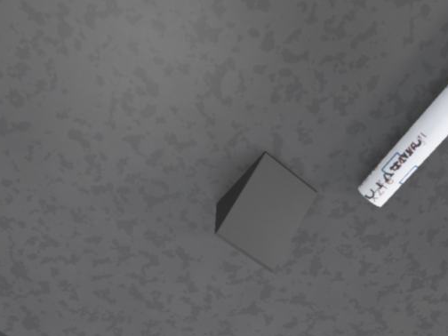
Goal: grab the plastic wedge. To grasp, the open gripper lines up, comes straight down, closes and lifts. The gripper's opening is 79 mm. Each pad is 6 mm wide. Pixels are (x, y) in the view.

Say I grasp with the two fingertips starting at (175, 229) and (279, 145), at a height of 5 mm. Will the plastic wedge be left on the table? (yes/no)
yes
